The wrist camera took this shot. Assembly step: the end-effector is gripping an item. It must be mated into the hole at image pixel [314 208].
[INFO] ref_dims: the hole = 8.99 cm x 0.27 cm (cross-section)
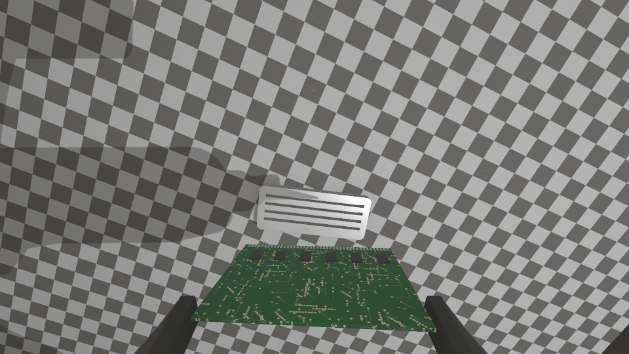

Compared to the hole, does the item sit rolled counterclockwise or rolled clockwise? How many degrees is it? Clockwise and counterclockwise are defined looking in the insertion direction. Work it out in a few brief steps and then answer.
Across its leading end, its midline runs from (249, 245) to (386, 249)
Matched to the hole, that would run from (249, 236) to (385, 257)
So it's rolled about 8° counterclockwise
So: 8° counterclockwise

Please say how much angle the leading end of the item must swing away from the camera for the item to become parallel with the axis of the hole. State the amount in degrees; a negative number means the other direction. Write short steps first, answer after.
If it were straight, the item would be seen about 30° from end-on
It's seen about 24° from end-on
Its tail end leans 30 - 24 = 6° toward the camera, so its leading end points away from the camera
So: -6

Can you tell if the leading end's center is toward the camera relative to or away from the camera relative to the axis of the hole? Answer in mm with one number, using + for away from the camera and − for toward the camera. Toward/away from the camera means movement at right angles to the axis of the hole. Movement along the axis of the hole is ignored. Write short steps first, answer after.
Leading end at (316, 247), hole at (314, 208)
Gap along the axis ≈ 76.7 mm
Pushed straight in, it lands at (313, 203)
Its miss has a component of 5.7 px toward the camera
Scale that way ≈ 1.03 px/mm
Offset = 5.7 / 1.03 = 5.5 mm
So: -5.5

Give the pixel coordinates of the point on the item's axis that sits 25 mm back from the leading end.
(315, 267)

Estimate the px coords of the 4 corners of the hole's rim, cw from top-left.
(266, 201), (361, 212), (361, 215), (266, 204)

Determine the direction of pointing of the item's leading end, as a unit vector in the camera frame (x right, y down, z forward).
[0.06, -0.16, 0.98]
